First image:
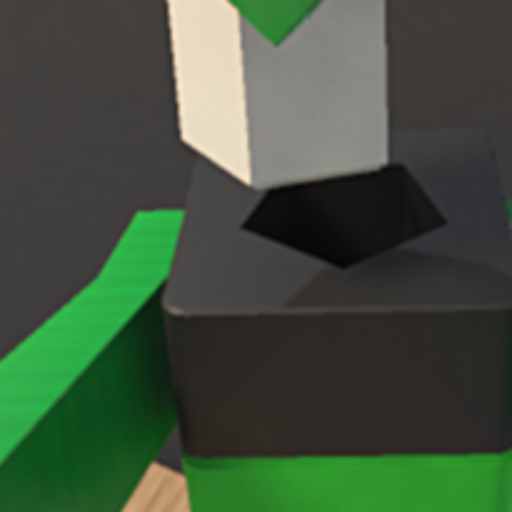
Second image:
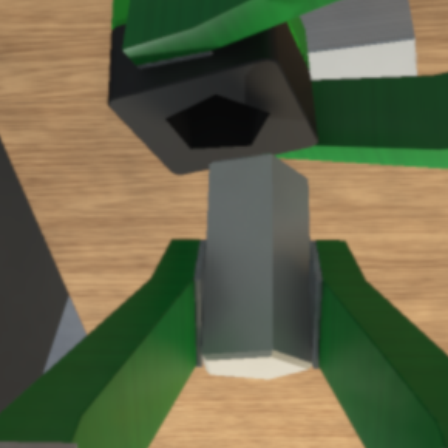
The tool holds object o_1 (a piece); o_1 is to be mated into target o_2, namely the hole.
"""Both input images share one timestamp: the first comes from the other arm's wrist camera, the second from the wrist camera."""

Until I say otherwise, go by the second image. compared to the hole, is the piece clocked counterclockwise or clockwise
clockwise
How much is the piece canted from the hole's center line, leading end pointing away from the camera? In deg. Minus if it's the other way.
-1
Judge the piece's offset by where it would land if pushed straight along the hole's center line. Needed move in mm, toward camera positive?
2.5 mm
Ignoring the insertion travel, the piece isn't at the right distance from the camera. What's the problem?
It's too far from the camera.
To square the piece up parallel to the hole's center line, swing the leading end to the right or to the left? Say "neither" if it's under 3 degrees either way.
left
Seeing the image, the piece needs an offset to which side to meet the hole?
The left
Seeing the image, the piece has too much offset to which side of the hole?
The right
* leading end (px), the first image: (295,144)
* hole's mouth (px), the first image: (343,208)
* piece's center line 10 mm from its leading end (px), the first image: (290,57)
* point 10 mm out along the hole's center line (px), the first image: (341,132)
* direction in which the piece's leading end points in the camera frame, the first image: [0.04, 0.91, 0.41]
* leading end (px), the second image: (254,174)
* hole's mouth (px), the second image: (218,125)
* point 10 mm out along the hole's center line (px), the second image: (220,163)
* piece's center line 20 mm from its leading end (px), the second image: (253,258)
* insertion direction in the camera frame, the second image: [-0.04, -0.88, 0.47]
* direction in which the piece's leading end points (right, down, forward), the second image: [0.02, -0.89, 0.45]
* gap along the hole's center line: 12.0 mm
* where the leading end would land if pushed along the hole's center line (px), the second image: (251,129)
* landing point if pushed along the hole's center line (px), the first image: (300,239)
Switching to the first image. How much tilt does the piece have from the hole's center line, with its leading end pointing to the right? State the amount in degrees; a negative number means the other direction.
0
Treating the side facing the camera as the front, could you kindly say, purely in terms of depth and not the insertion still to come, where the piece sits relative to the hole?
In front of it
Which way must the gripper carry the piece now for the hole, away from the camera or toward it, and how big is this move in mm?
Away from the camera, 6.1 mm.
